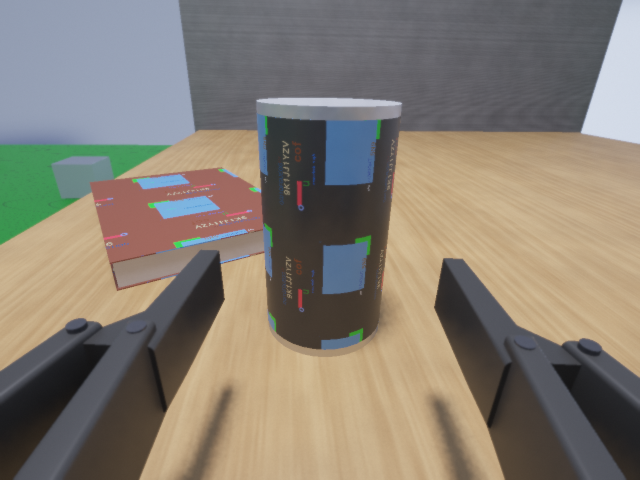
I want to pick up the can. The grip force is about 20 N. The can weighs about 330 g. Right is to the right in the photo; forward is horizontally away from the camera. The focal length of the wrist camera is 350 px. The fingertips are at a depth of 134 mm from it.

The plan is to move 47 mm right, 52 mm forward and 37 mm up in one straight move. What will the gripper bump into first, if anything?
The can

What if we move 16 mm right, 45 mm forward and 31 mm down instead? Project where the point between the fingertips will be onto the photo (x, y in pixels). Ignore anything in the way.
(354, 287)

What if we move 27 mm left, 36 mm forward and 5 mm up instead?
(269, 231)

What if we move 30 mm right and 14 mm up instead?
(410, 249)

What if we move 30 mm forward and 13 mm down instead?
(326, 271)

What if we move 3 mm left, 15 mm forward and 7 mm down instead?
(321, 275)

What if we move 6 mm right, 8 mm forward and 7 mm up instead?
(345, 254)

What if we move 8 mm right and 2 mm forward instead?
(349, 277)
